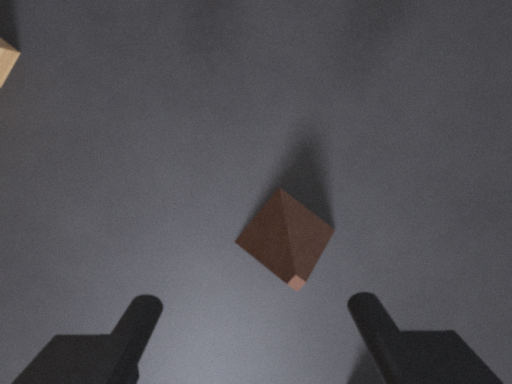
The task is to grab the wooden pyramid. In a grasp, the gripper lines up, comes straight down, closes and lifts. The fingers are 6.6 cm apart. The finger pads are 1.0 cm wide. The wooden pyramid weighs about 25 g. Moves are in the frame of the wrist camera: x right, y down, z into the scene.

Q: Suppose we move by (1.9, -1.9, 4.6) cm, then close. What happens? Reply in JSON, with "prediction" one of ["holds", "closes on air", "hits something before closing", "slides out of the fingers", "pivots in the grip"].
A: {"prediction": "slides out of the fingers"}

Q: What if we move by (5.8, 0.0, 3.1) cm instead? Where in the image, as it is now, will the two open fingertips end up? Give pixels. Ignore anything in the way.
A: (308, 278) and (447, 276)
